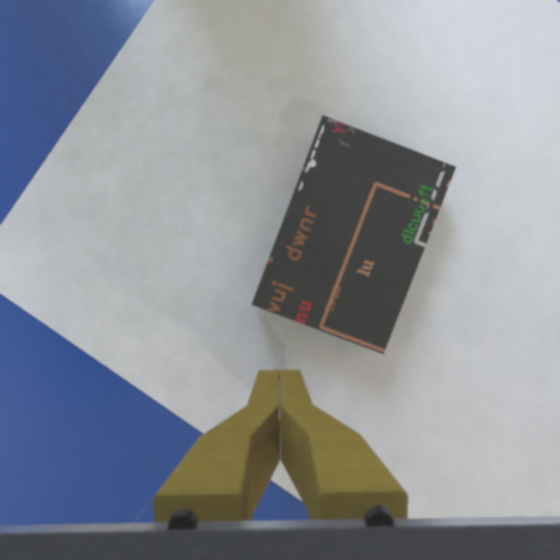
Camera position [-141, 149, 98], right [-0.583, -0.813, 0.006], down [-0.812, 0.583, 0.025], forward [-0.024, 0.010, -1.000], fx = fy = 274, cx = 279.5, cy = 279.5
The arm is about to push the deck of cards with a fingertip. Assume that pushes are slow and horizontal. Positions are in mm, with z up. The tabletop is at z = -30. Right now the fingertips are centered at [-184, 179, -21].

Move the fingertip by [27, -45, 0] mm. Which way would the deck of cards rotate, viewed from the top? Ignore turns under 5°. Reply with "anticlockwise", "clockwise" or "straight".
straight

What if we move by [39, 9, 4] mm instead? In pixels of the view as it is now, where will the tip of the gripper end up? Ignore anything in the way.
[207, 334]
